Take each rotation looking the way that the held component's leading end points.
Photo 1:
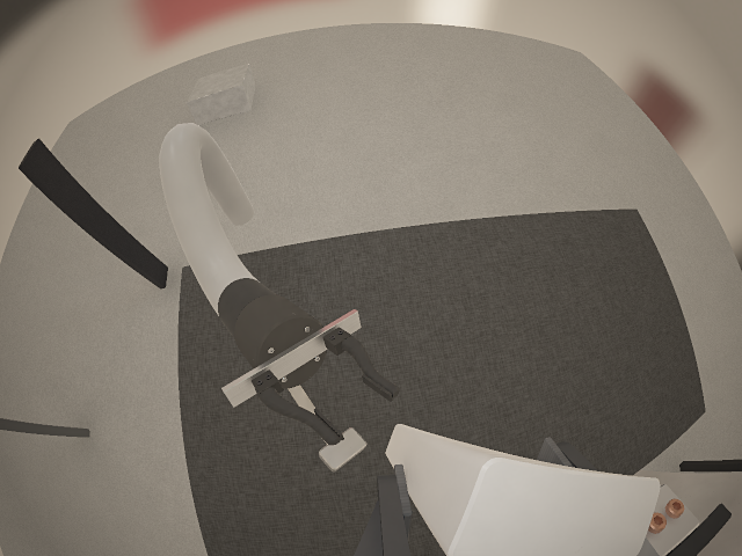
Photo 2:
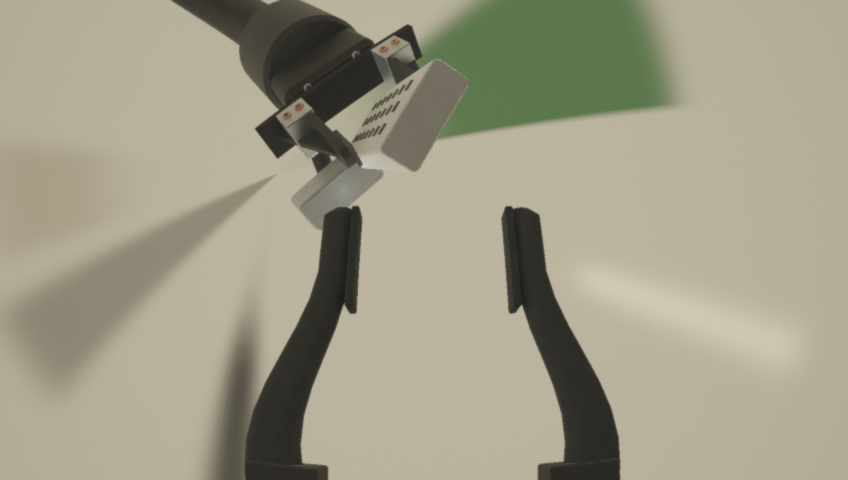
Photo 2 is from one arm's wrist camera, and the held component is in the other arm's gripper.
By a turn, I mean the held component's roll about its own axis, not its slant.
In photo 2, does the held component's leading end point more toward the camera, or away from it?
toward
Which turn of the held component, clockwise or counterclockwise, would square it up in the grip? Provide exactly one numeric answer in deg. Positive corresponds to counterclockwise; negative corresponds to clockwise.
23.0
